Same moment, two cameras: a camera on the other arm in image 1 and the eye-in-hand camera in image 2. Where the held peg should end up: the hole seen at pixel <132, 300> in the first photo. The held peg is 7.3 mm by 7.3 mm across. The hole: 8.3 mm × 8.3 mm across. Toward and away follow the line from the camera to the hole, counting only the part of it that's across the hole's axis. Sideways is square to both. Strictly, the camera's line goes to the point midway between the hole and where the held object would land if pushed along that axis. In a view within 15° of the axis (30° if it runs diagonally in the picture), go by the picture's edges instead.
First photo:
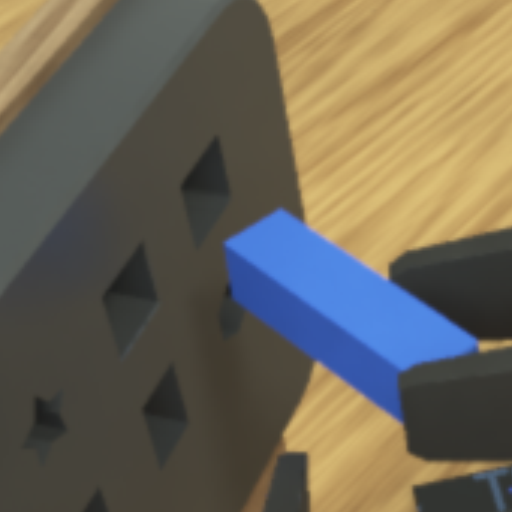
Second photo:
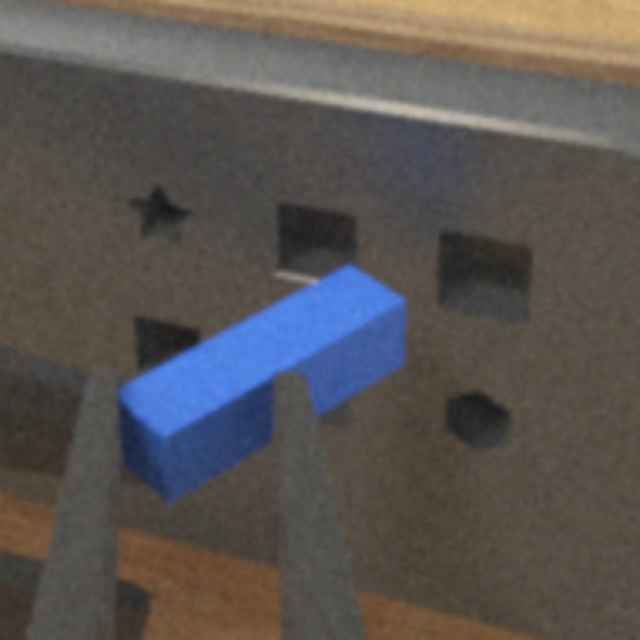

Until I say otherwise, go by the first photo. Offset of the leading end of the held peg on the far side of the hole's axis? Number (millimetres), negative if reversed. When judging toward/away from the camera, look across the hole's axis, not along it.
6.4
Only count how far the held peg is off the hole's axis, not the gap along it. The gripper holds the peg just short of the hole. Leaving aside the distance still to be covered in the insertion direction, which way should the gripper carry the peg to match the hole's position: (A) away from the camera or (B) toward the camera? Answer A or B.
B
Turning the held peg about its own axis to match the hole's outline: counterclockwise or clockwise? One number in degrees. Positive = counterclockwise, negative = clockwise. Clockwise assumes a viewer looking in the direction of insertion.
2
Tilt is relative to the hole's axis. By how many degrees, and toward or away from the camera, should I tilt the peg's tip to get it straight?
19 degrees, toward the camera.
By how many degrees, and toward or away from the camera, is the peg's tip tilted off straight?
19 degrees, away from the camera.
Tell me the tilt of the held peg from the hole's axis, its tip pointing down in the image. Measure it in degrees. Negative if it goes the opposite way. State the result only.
-19
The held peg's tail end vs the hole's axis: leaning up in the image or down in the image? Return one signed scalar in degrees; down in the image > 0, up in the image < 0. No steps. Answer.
19
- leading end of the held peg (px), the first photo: x=255, y=252
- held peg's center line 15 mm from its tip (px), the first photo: x=355, y=323
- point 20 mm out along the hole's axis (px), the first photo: x=321, y=337
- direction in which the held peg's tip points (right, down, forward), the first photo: [-0.69, -0.44, 0.57]
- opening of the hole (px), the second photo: x=315, y=245
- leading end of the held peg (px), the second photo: x=377, y=313
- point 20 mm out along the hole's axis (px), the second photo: x=238, y=360
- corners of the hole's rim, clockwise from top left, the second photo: x=275, y=202, x=355, y=217, x=355, y=289, x=277, y=273
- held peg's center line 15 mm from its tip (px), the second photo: x=255, y=383
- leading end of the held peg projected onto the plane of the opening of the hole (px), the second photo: x=407, y=263
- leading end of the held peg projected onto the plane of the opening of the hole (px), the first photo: x=175, y=238
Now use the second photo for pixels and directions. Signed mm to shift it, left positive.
8.4 mm
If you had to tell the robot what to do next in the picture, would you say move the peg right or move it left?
I'd say move it left.
